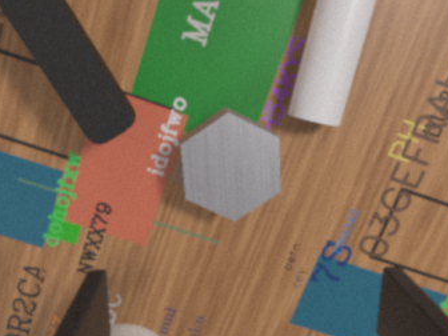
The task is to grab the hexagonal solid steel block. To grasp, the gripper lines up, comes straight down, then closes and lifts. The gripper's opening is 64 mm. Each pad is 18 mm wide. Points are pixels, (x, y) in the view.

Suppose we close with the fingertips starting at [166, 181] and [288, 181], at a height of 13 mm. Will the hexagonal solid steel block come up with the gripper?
Yes.
